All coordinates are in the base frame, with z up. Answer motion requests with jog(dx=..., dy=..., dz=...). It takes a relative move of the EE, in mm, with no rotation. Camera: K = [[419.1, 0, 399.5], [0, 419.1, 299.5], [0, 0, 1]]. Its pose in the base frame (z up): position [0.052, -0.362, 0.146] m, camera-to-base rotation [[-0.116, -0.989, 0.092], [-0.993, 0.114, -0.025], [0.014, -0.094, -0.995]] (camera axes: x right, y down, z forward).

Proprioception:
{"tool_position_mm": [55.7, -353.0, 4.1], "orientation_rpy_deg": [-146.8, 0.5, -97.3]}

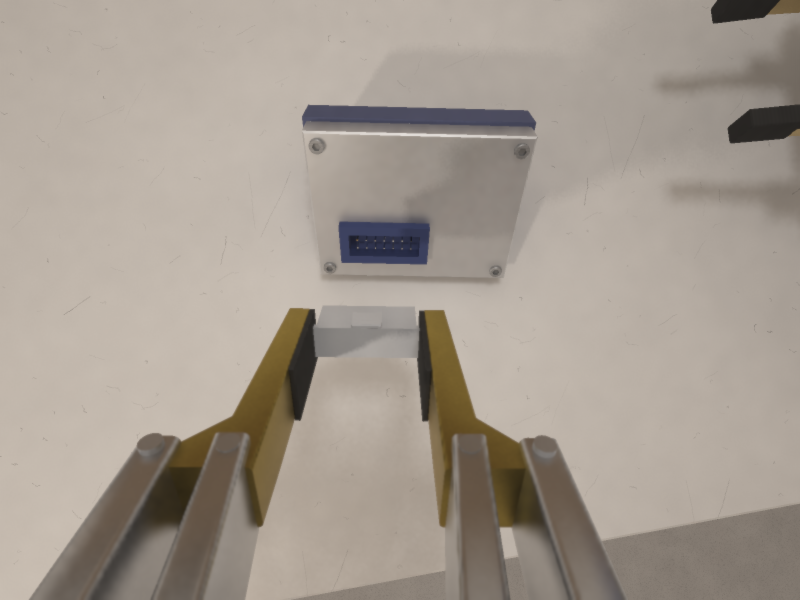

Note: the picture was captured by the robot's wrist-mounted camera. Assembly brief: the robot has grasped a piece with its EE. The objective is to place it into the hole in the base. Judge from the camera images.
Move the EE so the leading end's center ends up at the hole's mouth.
jog(dx=35.4, dy=-8.4, dz=-43.0)
